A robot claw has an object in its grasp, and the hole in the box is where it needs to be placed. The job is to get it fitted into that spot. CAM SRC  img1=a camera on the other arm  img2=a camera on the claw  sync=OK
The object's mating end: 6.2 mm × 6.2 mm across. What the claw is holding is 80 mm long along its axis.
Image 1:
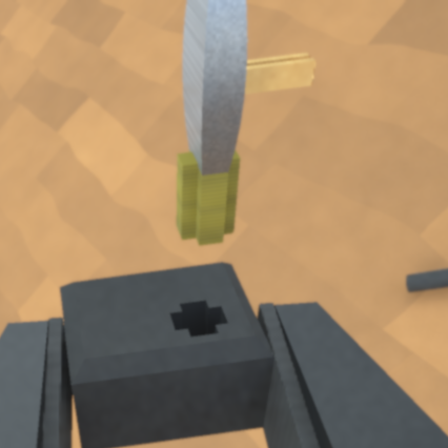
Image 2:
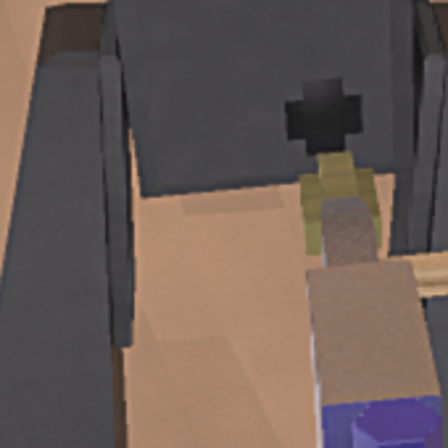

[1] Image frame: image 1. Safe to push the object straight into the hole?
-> Yes. It's lined up and straight, so slide it straight in.
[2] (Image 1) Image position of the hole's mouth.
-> [198, 318]
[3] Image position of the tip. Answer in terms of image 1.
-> [204, 230]
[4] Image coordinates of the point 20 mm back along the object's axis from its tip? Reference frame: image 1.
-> [213, 47]
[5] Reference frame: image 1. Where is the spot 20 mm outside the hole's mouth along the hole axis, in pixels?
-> [204, 178]
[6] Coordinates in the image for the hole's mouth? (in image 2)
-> [324, 117]
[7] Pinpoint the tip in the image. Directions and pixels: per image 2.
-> [336, 186]
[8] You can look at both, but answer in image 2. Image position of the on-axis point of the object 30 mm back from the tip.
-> [364, 371]
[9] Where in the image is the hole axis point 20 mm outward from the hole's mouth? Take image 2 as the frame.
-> [338, 217]
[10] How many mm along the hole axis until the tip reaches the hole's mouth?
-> 13.5 mm
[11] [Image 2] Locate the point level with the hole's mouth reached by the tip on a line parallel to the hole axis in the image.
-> [326, 121]
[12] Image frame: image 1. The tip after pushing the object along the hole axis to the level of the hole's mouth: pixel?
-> [200, 319]
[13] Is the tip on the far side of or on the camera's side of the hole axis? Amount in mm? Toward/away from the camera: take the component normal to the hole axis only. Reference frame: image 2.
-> Far side, 0.4 mm
